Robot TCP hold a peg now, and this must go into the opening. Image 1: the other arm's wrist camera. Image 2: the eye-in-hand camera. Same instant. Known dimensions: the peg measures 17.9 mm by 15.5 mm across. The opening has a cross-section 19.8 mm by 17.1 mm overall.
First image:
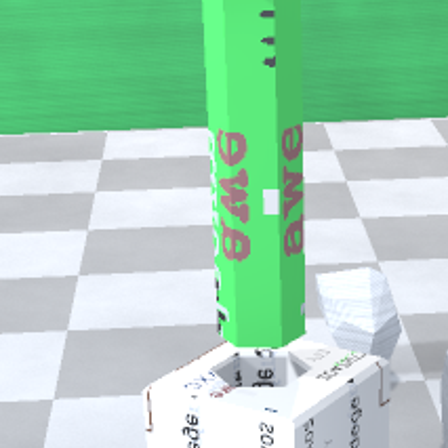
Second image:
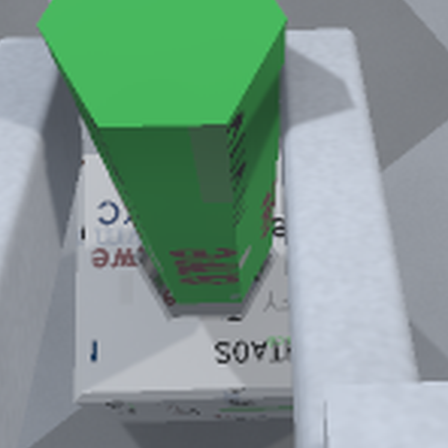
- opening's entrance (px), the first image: [260, 368]
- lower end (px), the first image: [261, 334]
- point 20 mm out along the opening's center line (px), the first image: [257, 276]
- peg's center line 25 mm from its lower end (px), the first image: [258, 214]
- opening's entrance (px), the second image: [205, 256]
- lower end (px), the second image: [208, 247]
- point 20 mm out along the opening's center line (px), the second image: [197, 230]
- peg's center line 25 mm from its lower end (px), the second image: [201, 211]
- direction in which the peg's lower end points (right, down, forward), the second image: [-0.01, 0.29, 0.96]
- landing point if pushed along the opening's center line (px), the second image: [210, 256]
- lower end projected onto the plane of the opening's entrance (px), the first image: [263, 367]

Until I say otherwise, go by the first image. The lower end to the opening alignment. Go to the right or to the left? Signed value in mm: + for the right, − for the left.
-0.5

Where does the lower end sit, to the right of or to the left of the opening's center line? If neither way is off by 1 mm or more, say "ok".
ok

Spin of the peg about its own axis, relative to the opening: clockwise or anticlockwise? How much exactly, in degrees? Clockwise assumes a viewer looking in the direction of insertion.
0°

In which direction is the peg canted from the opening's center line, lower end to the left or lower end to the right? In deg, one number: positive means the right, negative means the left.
0

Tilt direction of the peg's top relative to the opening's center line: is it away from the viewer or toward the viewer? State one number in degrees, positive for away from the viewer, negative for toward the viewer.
0

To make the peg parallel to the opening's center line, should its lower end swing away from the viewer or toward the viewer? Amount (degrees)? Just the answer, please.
0°

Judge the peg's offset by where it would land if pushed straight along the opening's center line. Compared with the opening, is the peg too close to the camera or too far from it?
Too far

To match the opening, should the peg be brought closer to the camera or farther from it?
Closer

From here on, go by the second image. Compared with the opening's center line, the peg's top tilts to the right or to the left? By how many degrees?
0°
